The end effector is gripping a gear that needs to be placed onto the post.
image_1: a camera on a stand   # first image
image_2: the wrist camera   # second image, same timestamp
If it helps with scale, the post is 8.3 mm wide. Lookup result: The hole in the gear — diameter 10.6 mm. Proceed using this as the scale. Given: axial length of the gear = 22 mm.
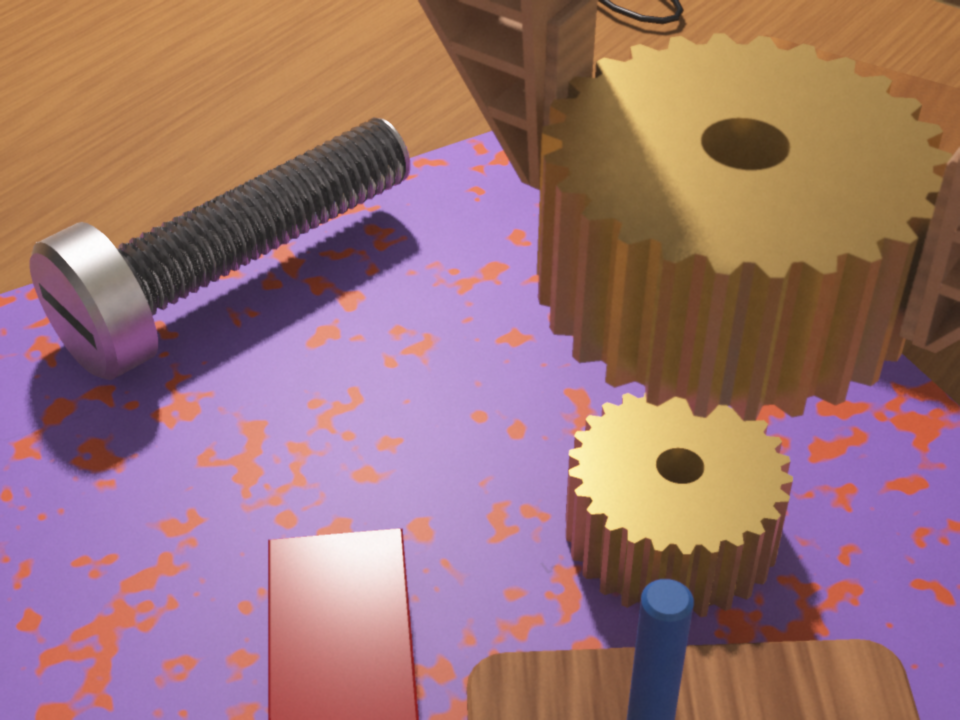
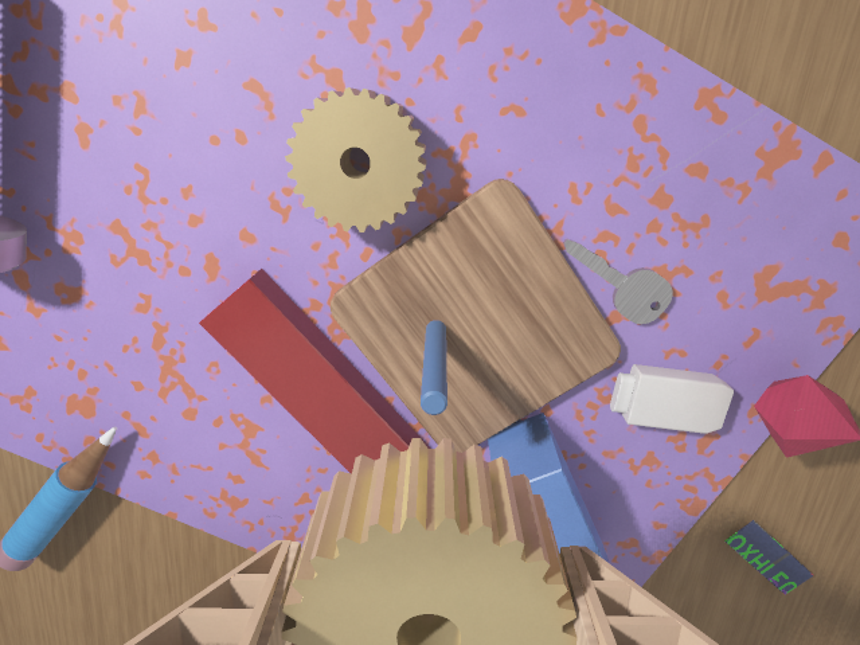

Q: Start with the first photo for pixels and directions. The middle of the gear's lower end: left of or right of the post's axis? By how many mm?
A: Right, 1.4 mm

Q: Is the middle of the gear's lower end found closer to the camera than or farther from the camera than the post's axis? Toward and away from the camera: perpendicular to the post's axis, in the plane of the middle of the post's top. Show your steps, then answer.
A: The first photo: leading end at [722, 285], post at [667, 597]
The second photo: leading end at [430, 542], post at [433, 404]
Let g be the gap along the axis, d the offset away from the first photo's camera, and s the offset to the right in the first photo
s ≈ 1.4 mm
In the first photo it looks 40.7 mm out along the axis: 0.6 g + 0.8 d = 40.7
In the second photo it looks 27.4 mm out along the axis: 0.48 g - 0.81 d - 0.34 s = 27.4
Solving: g = 63.5 mm, d = 3.2 mm
Answer: Farther

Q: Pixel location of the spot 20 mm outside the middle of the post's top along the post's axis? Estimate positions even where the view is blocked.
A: [679, 516]

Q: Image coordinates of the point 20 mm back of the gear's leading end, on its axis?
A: [742, 160]

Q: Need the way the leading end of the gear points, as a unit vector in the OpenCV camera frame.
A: [0.00, 0.71, 0.70]

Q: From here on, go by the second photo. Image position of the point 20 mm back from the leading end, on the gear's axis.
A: [429, 626]

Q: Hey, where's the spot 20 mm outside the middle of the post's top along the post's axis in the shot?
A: [432, 439]

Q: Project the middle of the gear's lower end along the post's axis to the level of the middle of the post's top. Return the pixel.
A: [434, 395]

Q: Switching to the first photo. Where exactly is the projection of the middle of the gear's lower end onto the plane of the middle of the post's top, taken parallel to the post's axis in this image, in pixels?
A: [678, 584]
